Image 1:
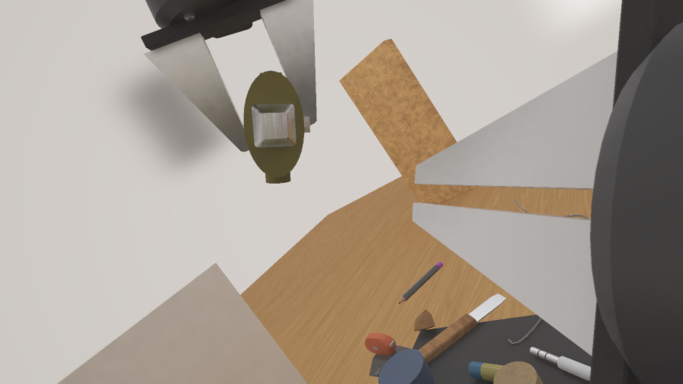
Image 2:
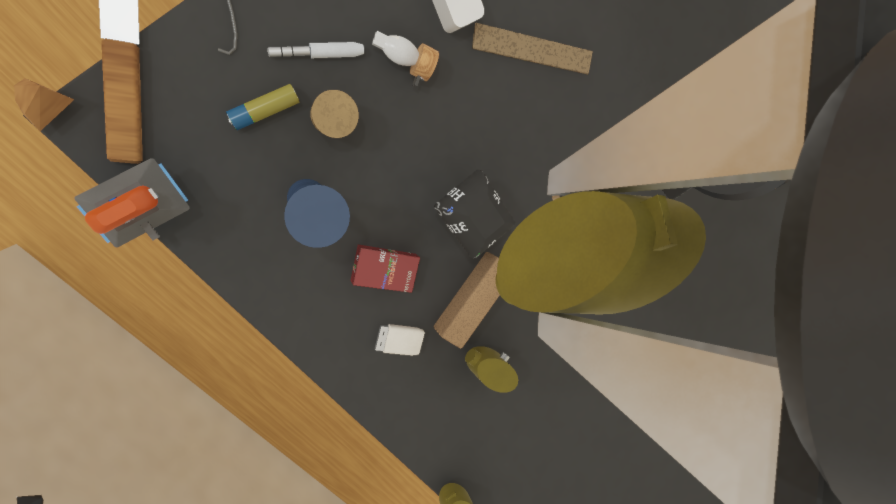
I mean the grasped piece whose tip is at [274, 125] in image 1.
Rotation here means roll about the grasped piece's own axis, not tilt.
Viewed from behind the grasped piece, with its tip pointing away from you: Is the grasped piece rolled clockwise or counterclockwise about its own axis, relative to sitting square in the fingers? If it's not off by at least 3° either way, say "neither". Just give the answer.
counterclockwise
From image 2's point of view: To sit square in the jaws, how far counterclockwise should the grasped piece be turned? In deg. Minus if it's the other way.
-19.8
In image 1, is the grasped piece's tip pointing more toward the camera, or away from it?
toward
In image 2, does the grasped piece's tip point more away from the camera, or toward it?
away
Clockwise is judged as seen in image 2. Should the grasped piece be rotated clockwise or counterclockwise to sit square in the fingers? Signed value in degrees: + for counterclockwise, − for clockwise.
-19.8
